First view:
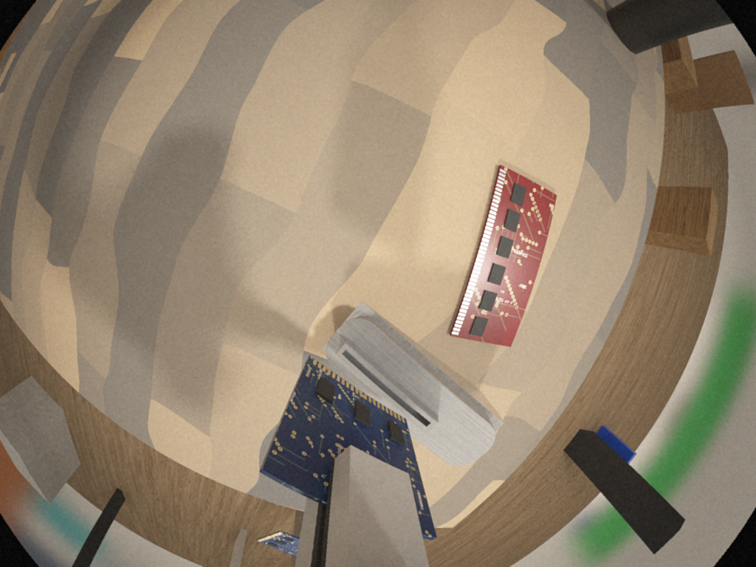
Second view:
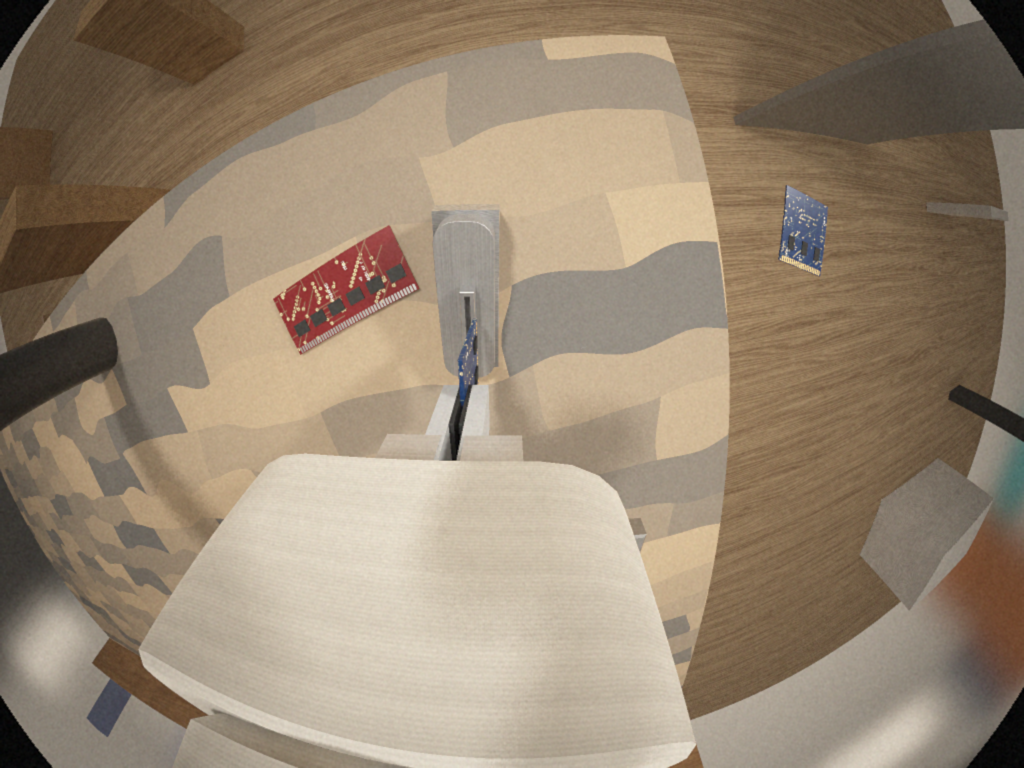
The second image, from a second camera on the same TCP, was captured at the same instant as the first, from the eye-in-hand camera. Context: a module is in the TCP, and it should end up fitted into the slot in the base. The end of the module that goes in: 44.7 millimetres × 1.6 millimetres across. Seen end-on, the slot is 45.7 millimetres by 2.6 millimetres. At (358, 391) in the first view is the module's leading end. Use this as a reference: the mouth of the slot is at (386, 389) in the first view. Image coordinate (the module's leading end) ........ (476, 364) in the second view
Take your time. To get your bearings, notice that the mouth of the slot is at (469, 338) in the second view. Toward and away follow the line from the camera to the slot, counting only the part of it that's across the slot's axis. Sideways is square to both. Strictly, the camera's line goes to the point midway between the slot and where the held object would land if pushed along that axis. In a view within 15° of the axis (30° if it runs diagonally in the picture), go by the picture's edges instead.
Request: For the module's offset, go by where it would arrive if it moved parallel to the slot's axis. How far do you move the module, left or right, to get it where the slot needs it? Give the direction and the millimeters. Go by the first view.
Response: 8.7 mm right
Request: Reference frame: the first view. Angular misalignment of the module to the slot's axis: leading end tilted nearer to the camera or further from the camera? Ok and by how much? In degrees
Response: 3.3° nearer
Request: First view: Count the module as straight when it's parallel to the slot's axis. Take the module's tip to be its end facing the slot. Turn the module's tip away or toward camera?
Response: away
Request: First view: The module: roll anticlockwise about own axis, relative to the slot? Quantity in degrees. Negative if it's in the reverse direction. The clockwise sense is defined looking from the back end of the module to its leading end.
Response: 1.1
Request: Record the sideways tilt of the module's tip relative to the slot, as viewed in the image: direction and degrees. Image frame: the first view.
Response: Left, 17.1°
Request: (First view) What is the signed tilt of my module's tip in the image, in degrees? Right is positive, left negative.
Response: -17.1°
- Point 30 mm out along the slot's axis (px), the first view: (371, 423)
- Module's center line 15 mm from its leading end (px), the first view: (358, 415)
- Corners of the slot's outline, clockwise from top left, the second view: (464, 296), (469, 296), (473, 374), (468, 374)
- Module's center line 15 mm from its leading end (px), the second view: (473, 376)
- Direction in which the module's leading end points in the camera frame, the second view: [0.00, -0.41, 0.91]
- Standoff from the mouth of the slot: 10.0 mm
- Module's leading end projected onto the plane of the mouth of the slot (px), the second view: (477, 351)
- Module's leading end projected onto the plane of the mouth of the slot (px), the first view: (365, 383)
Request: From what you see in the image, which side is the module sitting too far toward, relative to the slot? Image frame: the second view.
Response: The right
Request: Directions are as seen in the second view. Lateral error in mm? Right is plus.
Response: 4.9 mm
